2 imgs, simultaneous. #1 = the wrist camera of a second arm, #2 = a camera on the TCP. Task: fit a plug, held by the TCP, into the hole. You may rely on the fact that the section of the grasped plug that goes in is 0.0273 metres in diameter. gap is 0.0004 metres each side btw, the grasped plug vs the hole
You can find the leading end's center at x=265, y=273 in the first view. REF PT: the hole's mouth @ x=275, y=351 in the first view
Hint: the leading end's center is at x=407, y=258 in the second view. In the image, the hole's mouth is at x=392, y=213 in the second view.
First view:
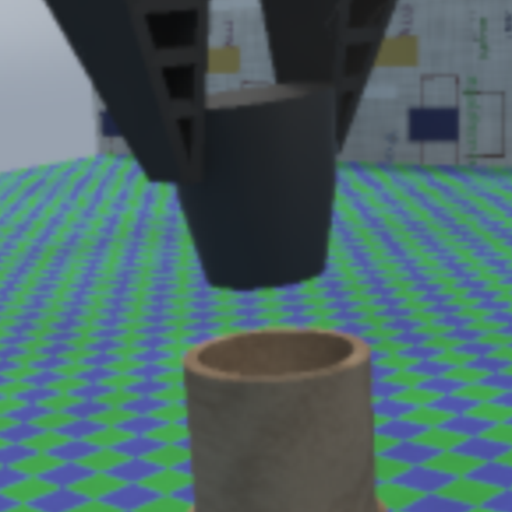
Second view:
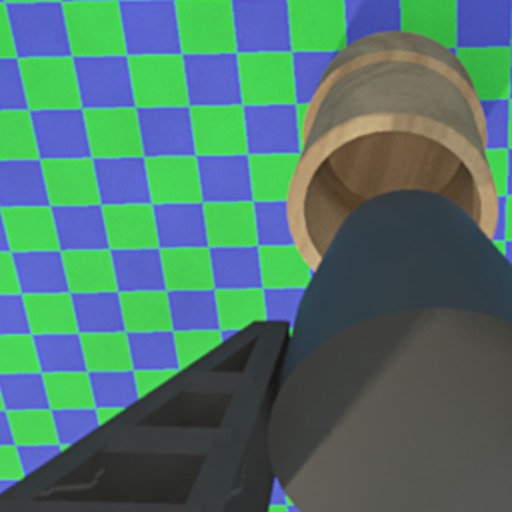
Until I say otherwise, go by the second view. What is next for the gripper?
Swing the plug's tail end 3° left, pivoting on its leading end. Shift the plug 2 mm left and 1 mm away from the camera. Then guide it straight in.
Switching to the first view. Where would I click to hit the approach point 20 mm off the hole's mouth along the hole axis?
x=268, y=242
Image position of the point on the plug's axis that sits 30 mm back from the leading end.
x=247, y=100
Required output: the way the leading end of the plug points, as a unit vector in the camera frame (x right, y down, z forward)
[0.13, 0.95, 0.29]
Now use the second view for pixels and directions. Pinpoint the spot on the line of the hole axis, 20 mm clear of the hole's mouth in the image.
x=390, y=286
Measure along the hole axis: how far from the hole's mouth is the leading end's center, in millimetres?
15 mm
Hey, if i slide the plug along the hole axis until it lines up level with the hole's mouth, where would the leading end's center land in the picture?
x=407, y=208
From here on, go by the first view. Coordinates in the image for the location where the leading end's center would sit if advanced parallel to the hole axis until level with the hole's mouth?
x=270, y=355
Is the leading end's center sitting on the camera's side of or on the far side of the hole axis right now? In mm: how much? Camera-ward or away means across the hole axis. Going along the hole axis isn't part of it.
Camera's side, 2 mm
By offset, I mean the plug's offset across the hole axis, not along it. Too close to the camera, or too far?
Too close.
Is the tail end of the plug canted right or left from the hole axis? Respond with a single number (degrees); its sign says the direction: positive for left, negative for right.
3
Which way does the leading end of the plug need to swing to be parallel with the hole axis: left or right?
Left
